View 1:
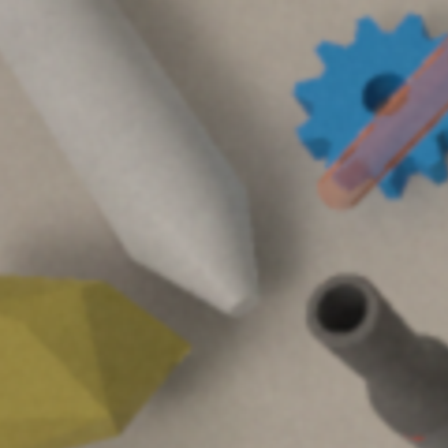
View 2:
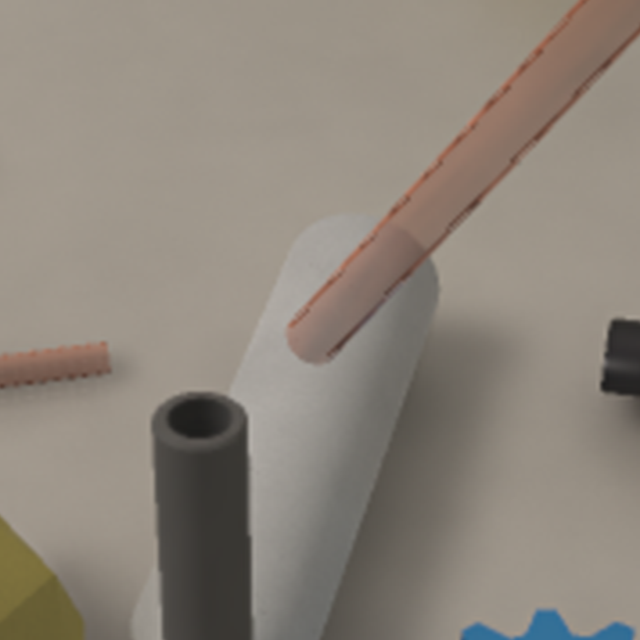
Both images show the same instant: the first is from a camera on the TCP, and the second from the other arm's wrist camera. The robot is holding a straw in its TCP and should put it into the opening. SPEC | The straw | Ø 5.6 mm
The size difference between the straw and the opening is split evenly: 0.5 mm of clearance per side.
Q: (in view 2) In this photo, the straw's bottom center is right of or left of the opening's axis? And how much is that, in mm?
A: 11.2 mm right
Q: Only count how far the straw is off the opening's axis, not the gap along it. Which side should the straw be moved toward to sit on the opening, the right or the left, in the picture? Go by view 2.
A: left
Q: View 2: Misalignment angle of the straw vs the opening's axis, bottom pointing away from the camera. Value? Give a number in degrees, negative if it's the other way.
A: 26
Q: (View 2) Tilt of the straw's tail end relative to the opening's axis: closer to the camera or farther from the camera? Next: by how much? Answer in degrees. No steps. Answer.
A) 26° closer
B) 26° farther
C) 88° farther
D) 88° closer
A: A
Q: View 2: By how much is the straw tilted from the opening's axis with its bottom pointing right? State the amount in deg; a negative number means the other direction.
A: -23
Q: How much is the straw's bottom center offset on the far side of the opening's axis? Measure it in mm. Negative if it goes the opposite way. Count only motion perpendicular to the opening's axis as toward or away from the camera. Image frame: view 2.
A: 10.3
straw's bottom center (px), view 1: (339, 190)
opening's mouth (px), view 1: (342, 309)
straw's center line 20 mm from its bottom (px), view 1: (398, 127)
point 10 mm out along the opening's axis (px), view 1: (319, 286)
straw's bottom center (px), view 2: (311, 339)
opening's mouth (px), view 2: (199, 418)
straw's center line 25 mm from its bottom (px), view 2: (420, 222)
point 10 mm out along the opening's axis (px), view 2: (196, 334)
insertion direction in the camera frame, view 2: [-0.03, 0.75, 0.67]
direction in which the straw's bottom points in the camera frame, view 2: [-0.44, 0.35, 0.83]
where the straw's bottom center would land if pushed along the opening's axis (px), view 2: (311, 353)
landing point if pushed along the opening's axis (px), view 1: (343, 194)
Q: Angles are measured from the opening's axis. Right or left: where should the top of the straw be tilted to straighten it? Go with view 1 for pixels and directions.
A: left
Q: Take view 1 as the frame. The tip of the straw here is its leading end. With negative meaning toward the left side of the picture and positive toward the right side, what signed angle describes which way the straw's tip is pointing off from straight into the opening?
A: -34°
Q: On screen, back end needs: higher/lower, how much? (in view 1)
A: Lower, 5°
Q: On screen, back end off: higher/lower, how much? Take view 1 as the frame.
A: Higher, 5°
